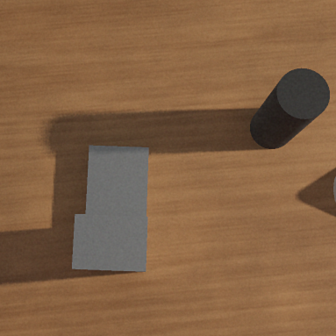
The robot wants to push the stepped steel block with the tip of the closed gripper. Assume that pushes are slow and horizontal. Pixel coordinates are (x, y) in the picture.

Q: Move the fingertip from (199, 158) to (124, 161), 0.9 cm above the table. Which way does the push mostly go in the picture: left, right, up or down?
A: left

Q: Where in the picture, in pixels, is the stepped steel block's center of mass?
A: (114, 230)

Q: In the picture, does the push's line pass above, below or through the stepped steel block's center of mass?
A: Above it

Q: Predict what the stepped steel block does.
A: It slides, and turns counterclockwise by about 20° (seen from above).
